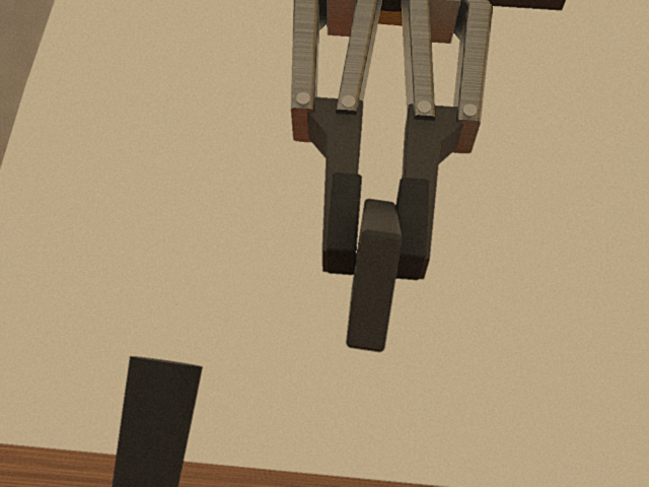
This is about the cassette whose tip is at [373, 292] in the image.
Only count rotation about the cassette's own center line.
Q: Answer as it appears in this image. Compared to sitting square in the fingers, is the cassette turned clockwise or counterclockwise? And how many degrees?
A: Clockwise, 4 degrees

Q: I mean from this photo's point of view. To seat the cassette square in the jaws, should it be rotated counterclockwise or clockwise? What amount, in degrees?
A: Counterclockwise, 4 degrees

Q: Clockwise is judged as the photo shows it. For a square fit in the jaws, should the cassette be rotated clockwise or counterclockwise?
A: Counterclockwise
